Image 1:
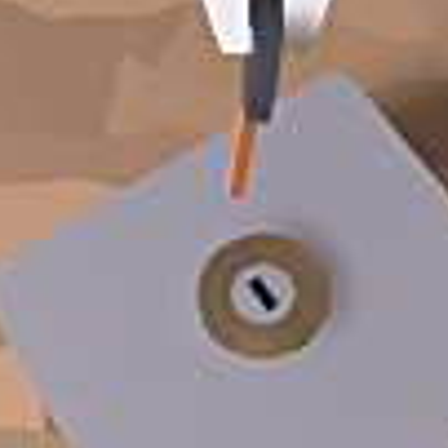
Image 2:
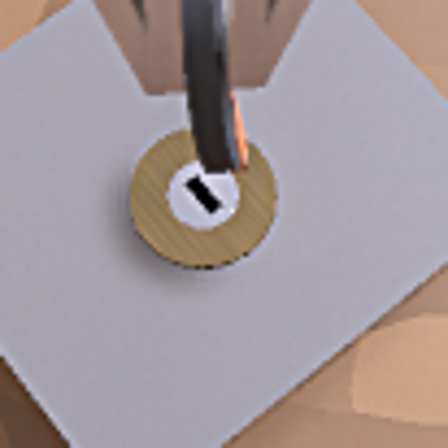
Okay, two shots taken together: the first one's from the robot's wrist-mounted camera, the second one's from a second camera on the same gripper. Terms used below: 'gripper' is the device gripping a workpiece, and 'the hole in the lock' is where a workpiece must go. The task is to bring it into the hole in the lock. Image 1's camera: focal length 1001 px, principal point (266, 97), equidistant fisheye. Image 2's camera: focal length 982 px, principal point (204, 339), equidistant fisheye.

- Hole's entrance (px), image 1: (262, 293)
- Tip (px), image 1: (234, 188)
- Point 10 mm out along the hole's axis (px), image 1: (262, 276)
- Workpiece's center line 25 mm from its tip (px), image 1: (250, 106)
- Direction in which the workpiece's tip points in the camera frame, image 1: [-0.12, 0.61, 0.79]
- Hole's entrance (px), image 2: (203, 194)
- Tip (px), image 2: (239, 156)
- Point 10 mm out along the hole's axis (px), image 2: (203, 177)
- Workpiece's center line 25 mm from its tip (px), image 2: (223, 111)
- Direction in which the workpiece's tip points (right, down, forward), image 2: [0.12, 0.05, 0.99]
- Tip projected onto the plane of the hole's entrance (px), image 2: (233, 225)
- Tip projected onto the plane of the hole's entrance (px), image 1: (239, 265)
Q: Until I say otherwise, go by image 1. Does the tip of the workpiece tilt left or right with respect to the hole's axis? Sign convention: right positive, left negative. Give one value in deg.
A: -7
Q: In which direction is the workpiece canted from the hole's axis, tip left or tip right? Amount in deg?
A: 7° left
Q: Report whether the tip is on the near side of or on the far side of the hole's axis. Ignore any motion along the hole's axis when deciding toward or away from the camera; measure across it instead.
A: Far side
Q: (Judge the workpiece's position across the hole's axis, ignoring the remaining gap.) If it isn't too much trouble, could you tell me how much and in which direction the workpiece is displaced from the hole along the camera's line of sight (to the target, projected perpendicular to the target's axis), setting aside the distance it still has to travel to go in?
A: 7 mm away from the camera
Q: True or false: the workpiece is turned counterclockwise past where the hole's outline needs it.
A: False
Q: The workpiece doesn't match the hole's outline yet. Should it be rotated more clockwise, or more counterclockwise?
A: It should be rotated more counterclockwise.
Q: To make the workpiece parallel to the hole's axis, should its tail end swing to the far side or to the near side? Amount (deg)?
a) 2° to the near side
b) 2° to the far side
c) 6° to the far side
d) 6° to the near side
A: d
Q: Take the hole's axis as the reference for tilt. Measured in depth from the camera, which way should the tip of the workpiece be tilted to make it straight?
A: Away from the camera
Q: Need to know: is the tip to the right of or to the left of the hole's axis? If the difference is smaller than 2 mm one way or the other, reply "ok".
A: Left
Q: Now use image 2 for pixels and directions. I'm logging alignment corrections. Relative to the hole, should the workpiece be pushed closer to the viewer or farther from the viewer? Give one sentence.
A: It should be pushed farther from the viewer.
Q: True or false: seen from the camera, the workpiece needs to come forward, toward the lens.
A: False
